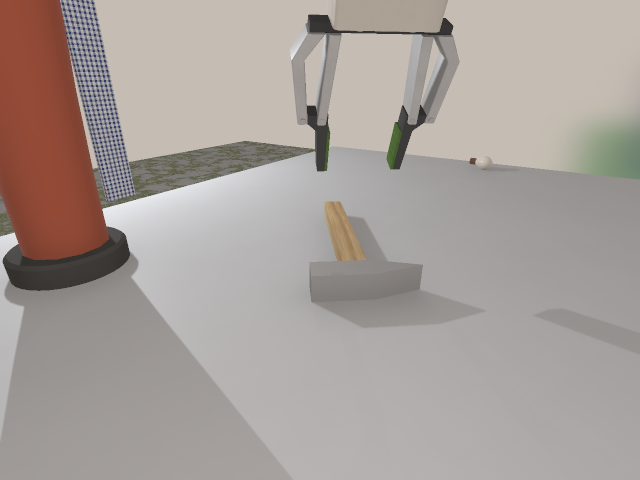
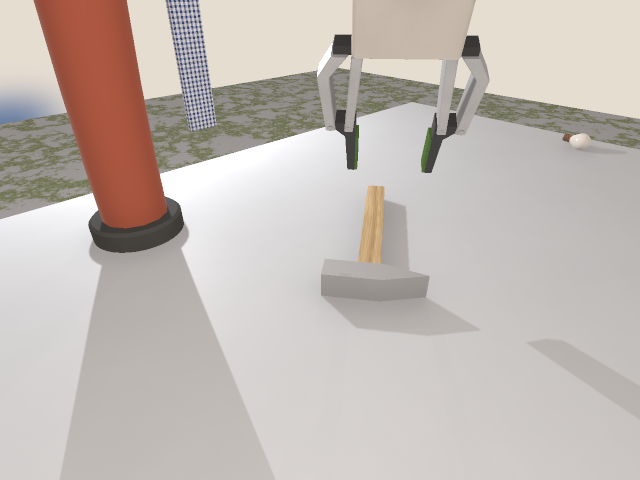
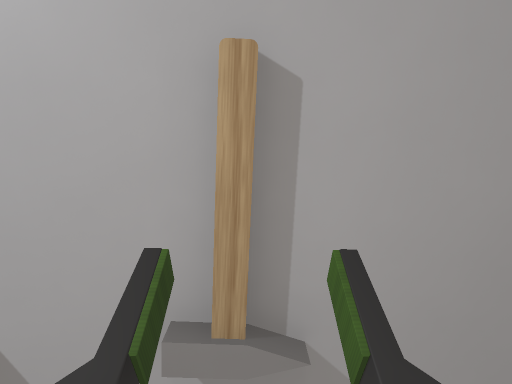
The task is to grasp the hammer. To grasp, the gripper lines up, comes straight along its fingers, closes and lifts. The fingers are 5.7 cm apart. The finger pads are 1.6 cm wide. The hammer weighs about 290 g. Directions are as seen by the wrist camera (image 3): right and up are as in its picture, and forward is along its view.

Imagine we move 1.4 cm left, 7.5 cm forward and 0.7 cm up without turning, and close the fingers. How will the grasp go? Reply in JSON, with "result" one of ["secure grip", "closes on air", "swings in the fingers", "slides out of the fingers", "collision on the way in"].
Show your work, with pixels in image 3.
Open fingertips: (181, 224) and (278, 225)
Their height above the table: 0.6 cm
Way in: clear.
The fingers overlap it by 1.5 cm from their tips.
Width at the pads: 1.9 cm
Once gripped, the pads press on it head-on.
Weight: about 290 g
Center of mass: (224, 333)
The pads can hold that.
Answer: {"result": "secure grip"}
